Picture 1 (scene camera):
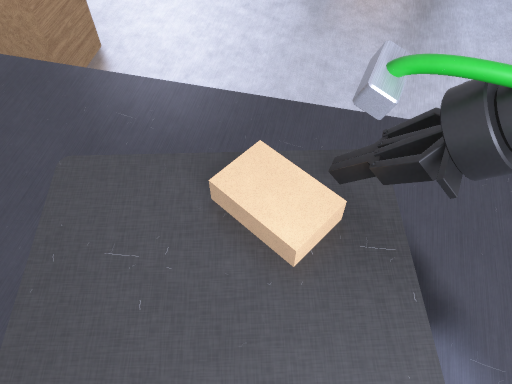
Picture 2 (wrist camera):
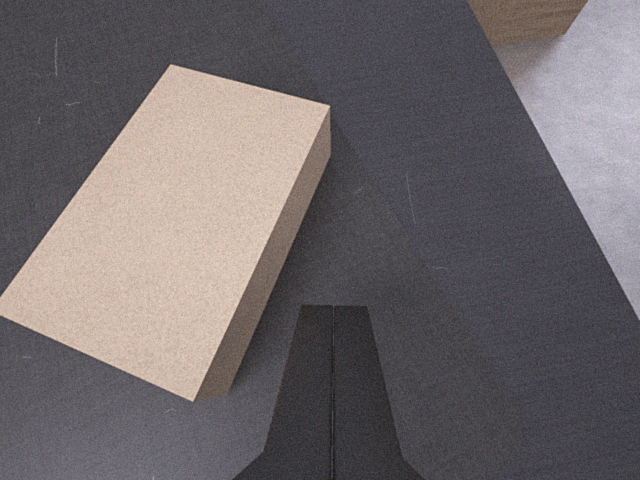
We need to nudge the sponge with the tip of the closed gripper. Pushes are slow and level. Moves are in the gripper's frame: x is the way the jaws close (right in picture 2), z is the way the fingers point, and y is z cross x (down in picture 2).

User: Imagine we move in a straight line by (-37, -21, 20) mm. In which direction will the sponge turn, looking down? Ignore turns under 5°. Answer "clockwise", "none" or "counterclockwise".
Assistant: none

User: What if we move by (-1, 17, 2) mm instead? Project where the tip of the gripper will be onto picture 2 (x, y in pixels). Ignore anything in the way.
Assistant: (329, 369)
